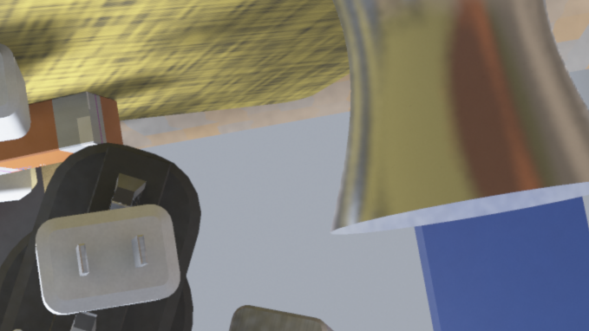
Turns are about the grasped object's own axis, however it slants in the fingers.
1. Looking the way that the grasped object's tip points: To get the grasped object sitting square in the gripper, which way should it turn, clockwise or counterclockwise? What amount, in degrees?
26° counterclockwise

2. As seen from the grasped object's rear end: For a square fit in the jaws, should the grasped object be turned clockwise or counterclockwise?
Counterclockwise

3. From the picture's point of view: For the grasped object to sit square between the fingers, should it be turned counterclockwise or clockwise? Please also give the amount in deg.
26° clockwise
